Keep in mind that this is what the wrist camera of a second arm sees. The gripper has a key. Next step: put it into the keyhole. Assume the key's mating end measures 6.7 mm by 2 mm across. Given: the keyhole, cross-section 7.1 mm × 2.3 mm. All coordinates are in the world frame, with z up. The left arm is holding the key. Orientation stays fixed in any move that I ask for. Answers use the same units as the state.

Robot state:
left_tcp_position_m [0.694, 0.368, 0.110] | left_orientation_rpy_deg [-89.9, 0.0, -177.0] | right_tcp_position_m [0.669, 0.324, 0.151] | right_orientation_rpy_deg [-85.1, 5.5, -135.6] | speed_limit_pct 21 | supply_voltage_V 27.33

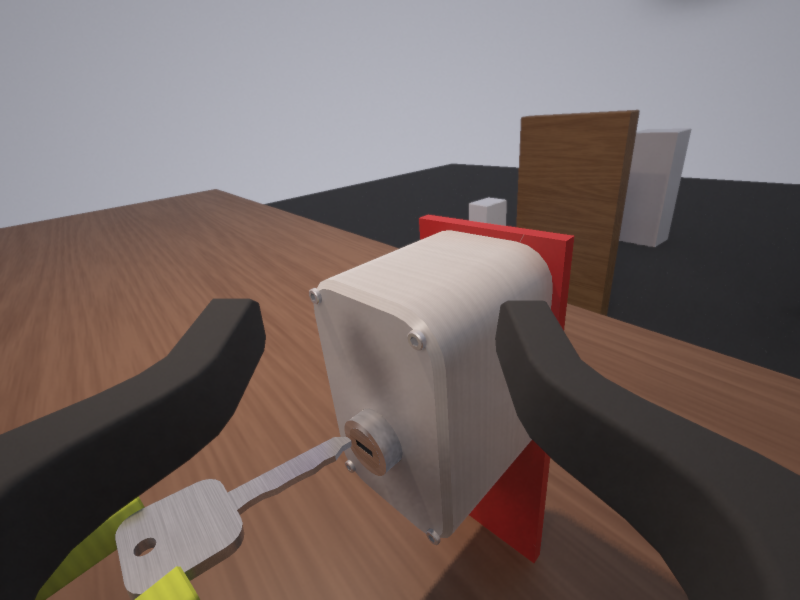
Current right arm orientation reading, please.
[-85.1, 5.5, -135.6]
